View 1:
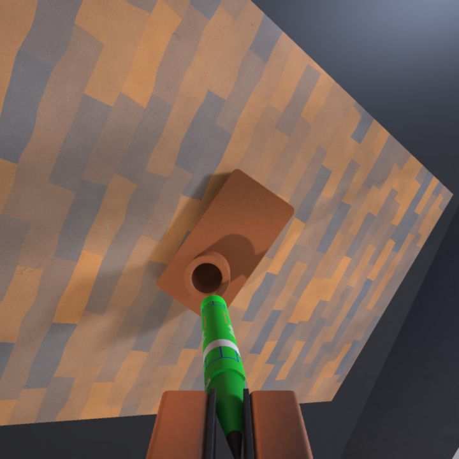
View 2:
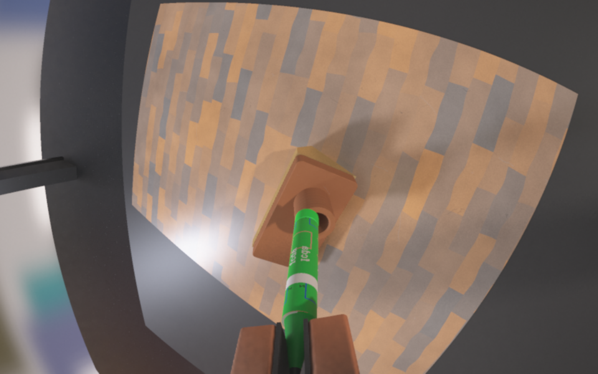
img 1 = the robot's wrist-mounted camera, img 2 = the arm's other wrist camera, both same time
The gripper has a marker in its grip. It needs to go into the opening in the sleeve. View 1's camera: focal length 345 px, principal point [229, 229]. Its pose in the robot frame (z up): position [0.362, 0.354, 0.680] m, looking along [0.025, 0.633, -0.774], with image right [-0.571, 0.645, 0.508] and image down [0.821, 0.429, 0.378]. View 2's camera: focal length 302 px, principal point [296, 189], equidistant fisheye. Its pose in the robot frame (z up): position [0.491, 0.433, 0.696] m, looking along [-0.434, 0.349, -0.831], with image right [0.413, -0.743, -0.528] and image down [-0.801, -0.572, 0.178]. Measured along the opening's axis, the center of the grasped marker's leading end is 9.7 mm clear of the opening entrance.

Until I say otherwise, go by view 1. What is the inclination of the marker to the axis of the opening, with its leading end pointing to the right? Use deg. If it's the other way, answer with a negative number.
-6
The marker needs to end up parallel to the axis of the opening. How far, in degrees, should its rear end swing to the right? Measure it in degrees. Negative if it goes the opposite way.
-6
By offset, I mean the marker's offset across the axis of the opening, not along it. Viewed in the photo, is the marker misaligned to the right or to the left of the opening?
Right
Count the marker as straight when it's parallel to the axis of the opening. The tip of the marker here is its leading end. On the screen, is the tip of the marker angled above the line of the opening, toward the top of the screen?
Yes
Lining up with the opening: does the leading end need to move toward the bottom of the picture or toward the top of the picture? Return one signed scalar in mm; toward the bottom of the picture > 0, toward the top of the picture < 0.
-13.2
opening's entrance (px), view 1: [206, 278]
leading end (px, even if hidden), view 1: [213, 306]
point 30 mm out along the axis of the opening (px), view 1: [202, 289]
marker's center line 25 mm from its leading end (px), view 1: [216, 325]
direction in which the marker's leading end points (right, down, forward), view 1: [-0.10, -0.11, 0.99]
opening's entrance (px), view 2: [315, 224]
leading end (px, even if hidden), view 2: [307, 217]
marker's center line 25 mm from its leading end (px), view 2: [305, 243]
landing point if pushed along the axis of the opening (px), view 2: [305, 208]
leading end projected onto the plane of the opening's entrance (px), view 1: [214, 302]
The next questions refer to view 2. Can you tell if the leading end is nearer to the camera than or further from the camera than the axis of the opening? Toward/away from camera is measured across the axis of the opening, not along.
nearer
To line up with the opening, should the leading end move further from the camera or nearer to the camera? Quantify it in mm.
13.0 mm further
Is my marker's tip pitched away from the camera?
Yes.
